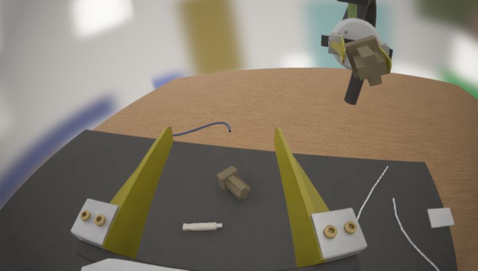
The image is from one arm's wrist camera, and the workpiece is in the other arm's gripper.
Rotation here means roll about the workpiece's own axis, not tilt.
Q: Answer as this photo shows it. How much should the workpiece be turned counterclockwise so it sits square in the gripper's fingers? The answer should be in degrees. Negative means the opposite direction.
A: -27
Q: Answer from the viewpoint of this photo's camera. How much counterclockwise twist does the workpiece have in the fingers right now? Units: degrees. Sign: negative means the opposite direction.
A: 27
